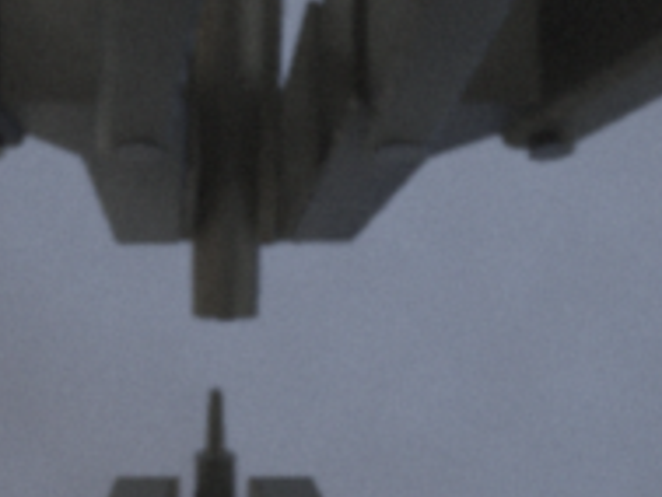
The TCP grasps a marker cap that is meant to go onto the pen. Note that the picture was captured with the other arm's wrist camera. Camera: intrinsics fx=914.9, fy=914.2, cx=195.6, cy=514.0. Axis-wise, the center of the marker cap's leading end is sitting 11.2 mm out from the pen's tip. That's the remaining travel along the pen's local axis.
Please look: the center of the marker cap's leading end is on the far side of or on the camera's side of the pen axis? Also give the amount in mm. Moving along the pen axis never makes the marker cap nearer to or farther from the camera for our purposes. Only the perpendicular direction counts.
Can't tell exactly from this view: somewhere between 9.0 mm to the camera's side and 2.0 mm to the far side. A closer look or another angle would help.
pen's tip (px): (215, 389)
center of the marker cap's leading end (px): (225, 316)
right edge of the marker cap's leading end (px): (259, 316)
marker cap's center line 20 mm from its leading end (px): (226, 174)
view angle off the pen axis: 77.5 deg
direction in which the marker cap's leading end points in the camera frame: [0.00, 0.94, 0.35]
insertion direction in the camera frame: [0.00, 0.94, 0.35]
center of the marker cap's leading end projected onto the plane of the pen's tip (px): (224, 390)
